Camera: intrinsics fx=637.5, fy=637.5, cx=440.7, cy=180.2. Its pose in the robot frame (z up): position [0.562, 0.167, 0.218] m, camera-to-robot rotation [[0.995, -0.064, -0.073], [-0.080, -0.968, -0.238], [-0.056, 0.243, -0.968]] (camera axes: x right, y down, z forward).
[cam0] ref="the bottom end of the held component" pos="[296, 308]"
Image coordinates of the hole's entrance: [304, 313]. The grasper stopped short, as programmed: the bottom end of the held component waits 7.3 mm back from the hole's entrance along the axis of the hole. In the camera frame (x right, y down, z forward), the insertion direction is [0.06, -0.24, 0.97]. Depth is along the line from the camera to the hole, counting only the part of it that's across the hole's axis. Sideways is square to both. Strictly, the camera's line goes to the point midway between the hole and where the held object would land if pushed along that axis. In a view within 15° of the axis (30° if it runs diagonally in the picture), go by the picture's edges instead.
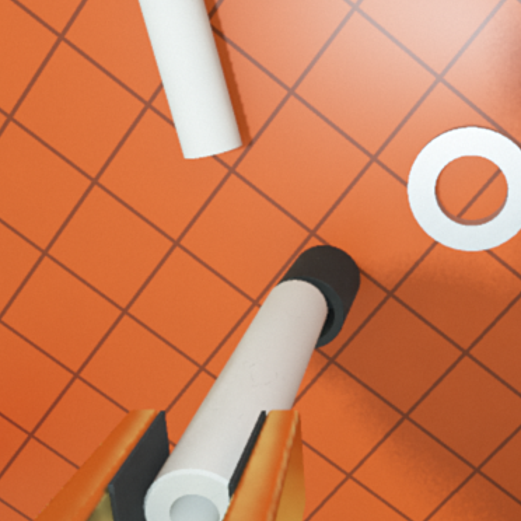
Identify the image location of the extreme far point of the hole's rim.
[290, 336]
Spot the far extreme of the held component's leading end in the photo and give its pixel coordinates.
[282, 332]
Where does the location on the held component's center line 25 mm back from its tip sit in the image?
[276, 349]
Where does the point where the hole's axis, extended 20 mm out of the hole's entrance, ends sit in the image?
[287, 343]
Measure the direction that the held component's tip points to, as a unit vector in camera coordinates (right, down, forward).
[0.00, -0.25, 0.97]
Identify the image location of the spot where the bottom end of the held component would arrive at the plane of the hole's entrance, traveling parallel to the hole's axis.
[302, 298]
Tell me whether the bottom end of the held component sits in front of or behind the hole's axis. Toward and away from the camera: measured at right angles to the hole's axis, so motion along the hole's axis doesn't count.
In front
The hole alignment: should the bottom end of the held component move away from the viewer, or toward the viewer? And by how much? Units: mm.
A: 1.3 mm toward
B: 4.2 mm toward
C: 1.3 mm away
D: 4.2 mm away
D
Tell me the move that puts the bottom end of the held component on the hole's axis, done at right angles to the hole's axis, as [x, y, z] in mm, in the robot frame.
[0.0, -5.2, 0.0]
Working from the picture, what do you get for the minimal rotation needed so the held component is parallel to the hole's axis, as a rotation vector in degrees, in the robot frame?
[-1, -3, 0]
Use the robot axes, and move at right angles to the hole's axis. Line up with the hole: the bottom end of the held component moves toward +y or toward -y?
-y
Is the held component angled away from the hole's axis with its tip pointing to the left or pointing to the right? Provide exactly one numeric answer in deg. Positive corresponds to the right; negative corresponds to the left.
-3
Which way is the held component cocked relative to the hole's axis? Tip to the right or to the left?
Left
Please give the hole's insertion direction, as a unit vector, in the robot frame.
[0.00, 0.00, -1.00]
